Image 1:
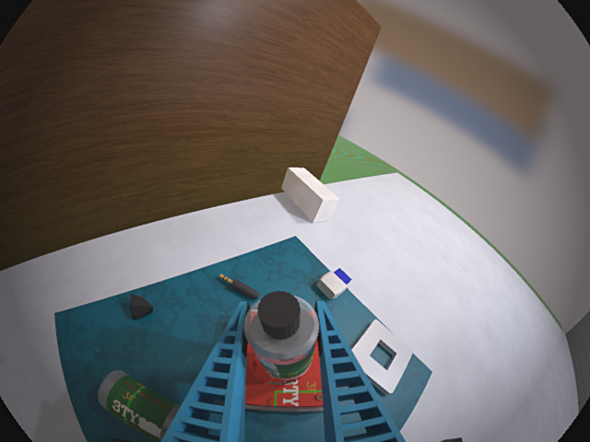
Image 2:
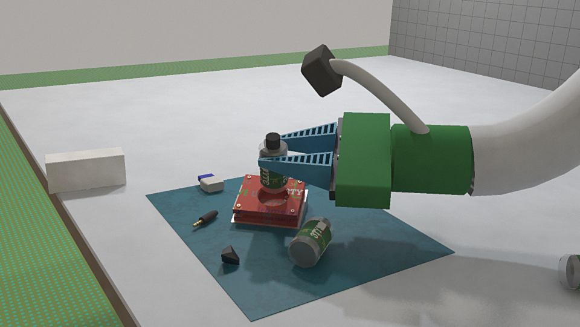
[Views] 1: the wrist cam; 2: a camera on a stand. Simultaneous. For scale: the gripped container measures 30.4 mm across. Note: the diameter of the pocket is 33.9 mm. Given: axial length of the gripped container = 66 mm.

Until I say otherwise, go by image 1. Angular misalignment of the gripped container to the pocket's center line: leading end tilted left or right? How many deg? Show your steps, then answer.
Leading end at [286, 357]
50 mm back along its center line: [281, 326]
If it were straight, that would be at [283, 324]
The difference has a component of 2.6 px left
At about 2.43 px/mm, that's 2.6 / 2.43 = 1.1 mm
Its rear end leans asin(1.1 / 50) = 1° that way, so its leading end points right
So: right, 1 degree
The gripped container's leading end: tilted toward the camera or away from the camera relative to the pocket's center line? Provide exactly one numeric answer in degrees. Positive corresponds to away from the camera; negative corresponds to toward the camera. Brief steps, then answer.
Leading end at [286, 357]
50 mm back along its center line: [281, 326]
If it were straight, that would be at [283, 324]
The difference has a component of 2.0 px toward the camera
At about 2.12 px/mm, that's 2.0 / 2.12 = 0.9 mm
Its rear end leans asin(0.9 / 50) = 1° that way, so its leading end points away from the camera
So: 1
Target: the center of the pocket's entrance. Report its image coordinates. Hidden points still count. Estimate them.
[277, 360]
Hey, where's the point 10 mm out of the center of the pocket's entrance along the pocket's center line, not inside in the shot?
[276, 356]
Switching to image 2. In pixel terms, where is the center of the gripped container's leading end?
[274, 185]
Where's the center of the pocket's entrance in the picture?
[273, 194]
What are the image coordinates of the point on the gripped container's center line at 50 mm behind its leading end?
[273, 149]
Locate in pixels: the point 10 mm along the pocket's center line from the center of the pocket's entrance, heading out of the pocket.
[272, 187]
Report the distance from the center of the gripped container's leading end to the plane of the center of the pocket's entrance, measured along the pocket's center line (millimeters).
8.6 mm
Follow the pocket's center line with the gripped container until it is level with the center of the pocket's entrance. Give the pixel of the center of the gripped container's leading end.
[274, 191]
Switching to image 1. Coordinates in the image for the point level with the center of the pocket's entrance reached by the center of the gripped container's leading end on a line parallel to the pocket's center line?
[286, 361]
